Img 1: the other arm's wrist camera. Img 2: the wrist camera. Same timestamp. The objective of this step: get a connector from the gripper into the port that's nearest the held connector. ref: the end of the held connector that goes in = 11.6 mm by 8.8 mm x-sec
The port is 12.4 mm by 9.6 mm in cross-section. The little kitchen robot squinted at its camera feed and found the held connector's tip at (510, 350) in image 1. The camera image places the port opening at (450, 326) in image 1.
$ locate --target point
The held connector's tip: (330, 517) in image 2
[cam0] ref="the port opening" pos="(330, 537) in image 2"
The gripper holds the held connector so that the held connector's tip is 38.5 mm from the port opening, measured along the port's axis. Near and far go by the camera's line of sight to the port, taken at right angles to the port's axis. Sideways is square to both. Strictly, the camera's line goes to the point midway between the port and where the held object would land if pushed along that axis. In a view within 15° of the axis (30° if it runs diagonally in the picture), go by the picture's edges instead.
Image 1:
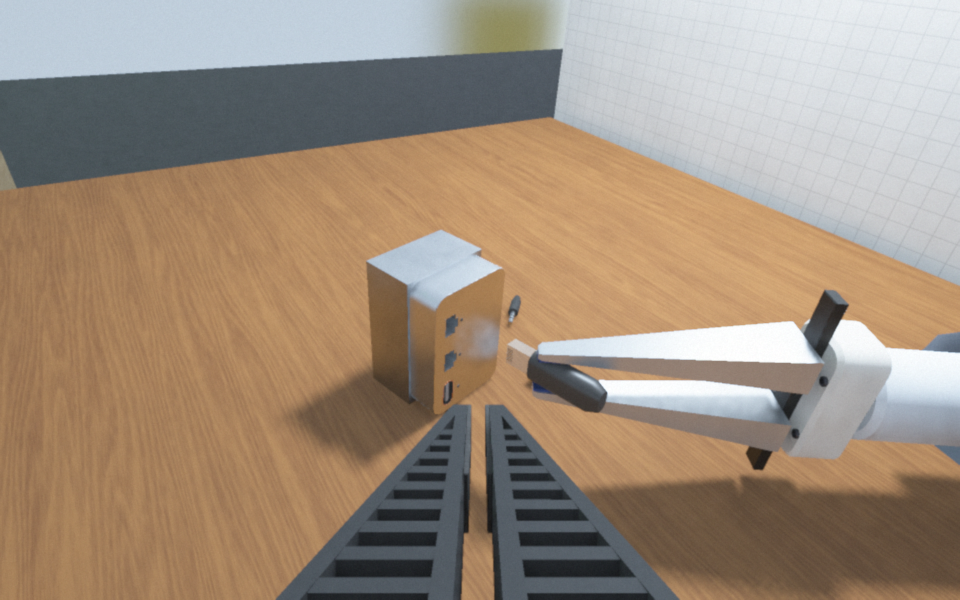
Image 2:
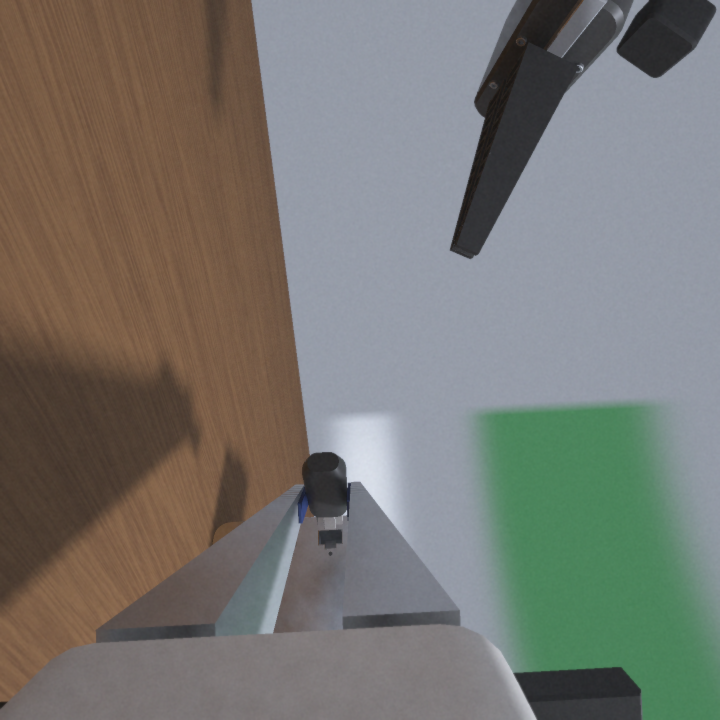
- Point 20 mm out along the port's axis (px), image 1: (477, 342)
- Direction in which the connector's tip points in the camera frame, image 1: [-0.75, -0.39, 0.54]
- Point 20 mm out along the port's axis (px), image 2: (327, 523)
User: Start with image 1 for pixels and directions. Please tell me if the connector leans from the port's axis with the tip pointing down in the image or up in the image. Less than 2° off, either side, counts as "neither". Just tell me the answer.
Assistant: neither
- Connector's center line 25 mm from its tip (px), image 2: (327, 495)
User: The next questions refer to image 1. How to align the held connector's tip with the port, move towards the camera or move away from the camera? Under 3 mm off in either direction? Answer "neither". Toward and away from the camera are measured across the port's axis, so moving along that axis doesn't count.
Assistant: neither
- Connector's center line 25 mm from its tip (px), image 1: (550, 372)
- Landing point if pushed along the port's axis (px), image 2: (335, 545)
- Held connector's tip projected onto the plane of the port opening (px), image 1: (456, 319)
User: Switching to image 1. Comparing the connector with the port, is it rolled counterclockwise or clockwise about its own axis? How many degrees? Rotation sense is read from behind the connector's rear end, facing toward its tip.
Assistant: 1° clockwise
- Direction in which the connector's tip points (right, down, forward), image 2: [0.00, 0.65, 0.76]
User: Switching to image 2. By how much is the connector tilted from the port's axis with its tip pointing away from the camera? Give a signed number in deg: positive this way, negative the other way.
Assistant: 0
